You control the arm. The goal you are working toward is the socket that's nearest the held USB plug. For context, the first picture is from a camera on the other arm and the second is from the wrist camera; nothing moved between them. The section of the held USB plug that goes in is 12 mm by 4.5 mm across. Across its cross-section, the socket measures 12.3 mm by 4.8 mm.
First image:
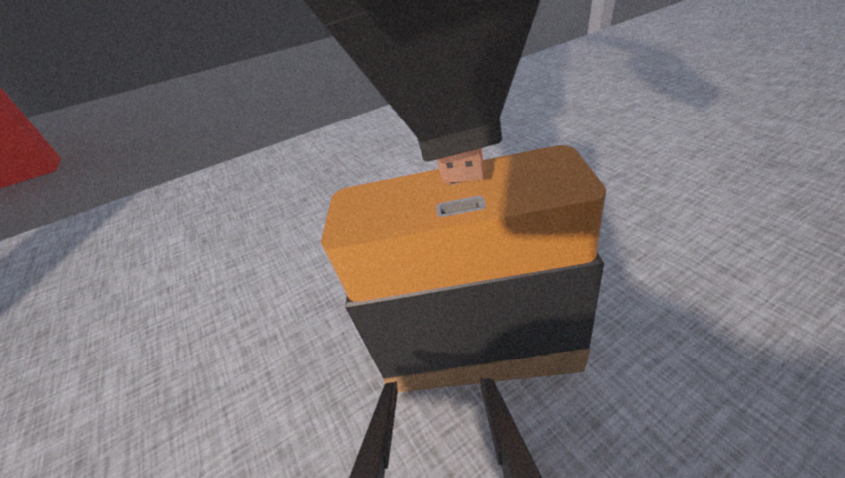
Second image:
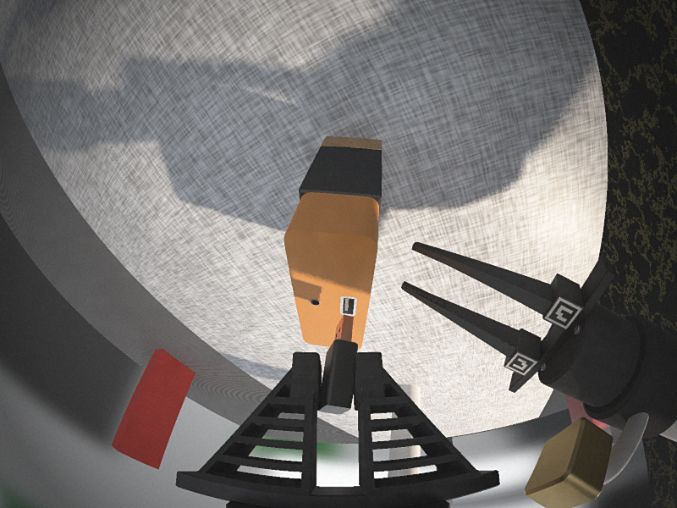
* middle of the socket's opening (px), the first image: (460, 206)
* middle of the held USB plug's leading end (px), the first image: (463, 177)
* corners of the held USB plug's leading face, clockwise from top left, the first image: (444, 174), (485, 171), (484, 180), (442, 183)
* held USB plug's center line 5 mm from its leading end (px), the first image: (461, 162)
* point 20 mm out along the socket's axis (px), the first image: (451, 147)
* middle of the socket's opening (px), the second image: (348, 306)
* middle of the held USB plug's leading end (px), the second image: (344, 322)
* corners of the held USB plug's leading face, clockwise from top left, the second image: (343, 314), (354, 316), (346, 329), (336, 327)
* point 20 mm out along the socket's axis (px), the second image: (342, 346)
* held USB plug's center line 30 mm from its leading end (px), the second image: (336, 391)
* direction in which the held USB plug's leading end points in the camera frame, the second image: [0.11, -0.71, 0.69]
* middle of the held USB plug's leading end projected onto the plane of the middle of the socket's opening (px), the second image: (347, 303)
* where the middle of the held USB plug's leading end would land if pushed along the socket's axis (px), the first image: (467, 204)

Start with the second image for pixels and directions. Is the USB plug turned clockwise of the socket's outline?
Yes.

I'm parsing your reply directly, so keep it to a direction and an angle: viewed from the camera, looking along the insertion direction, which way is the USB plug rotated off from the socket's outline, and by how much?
clockwise 14°

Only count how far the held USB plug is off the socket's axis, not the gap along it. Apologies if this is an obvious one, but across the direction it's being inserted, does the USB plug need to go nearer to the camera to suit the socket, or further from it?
further

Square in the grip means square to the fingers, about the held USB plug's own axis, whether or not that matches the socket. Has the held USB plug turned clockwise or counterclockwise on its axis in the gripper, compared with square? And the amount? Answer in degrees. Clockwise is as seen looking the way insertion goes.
clockwise, 14°

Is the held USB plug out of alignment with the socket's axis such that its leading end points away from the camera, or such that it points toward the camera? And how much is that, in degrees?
toward, 2°

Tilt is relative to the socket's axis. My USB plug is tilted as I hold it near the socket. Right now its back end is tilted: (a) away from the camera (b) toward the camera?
a
